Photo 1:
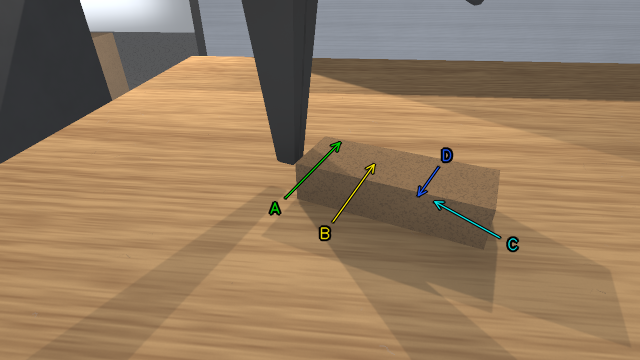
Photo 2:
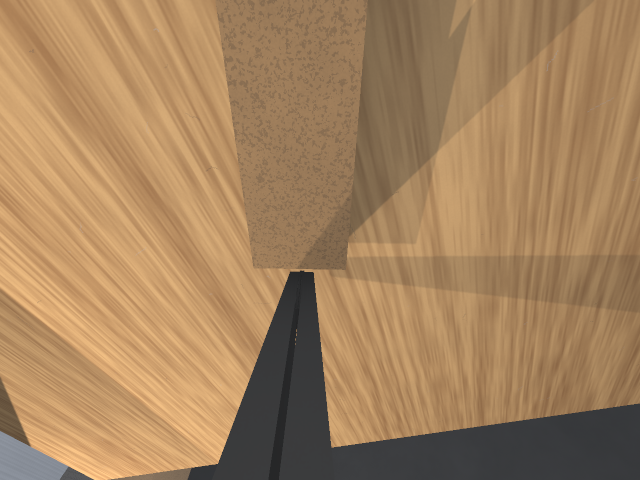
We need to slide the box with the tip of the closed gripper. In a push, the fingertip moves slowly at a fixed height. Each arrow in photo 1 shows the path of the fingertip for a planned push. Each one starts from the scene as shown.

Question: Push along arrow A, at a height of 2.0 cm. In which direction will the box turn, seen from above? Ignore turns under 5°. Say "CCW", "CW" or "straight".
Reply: CW

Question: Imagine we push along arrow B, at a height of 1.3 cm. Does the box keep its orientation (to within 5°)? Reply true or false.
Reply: false

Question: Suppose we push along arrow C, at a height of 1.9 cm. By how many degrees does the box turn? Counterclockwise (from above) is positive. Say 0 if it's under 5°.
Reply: 13
